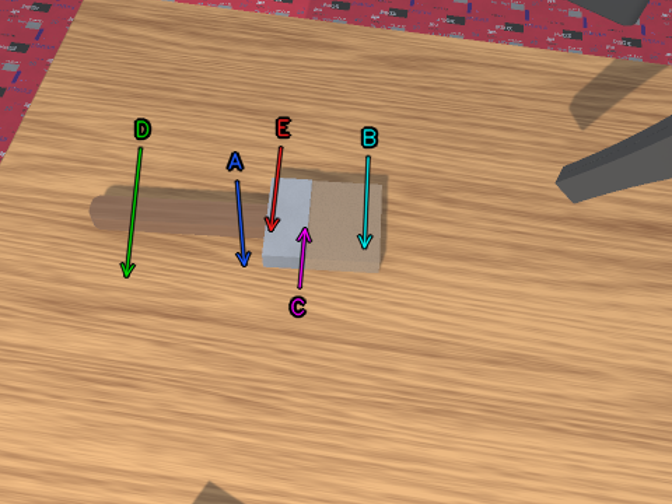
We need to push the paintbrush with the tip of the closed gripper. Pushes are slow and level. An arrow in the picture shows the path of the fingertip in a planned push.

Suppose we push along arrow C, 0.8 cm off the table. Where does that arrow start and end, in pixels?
From [299, 287] to [305, 229]

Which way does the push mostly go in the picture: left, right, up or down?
up

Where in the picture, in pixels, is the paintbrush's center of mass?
[272, 221]

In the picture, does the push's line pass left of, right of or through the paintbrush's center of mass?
Right of it

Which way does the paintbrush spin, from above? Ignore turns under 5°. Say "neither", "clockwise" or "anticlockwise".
anticlockwise
